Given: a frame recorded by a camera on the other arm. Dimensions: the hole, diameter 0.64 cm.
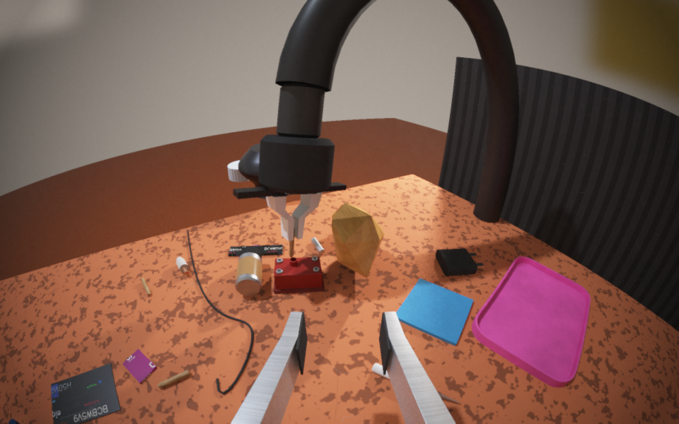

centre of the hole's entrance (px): x=293, y=259
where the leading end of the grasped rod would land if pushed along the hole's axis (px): x=291, y=257
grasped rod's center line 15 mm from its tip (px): x=291, y=244
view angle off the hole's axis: 51.3°
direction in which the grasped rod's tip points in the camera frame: [-0.10, 0.95, 0.29]
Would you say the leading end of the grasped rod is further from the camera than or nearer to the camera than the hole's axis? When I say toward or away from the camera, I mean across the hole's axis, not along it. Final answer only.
further
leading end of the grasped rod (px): x=291, y=257
